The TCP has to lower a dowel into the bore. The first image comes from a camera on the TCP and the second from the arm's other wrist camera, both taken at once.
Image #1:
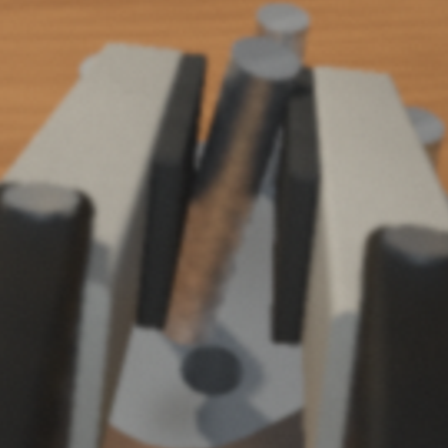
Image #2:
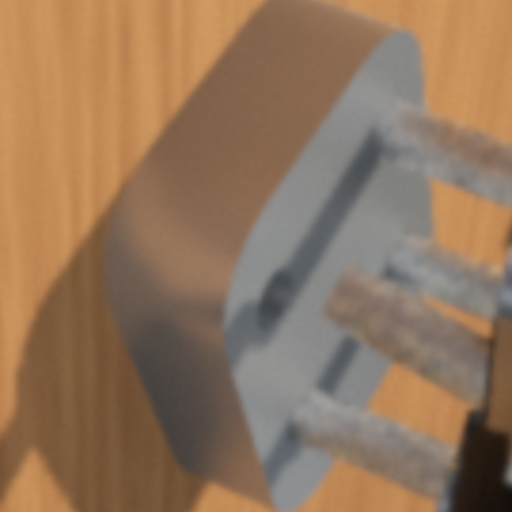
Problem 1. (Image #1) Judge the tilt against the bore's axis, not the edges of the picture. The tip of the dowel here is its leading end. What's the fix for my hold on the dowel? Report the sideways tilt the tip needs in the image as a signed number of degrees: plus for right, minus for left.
8°

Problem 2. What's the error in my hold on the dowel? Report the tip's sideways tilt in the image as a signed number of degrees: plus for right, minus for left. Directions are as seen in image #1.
-8°

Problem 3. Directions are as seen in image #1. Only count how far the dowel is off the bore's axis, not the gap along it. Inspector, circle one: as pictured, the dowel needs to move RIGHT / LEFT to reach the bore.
Right

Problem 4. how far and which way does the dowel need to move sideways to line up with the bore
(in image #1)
3 mm right

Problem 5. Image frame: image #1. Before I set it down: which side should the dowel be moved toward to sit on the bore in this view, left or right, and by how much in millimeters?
Right, 3 millimeters
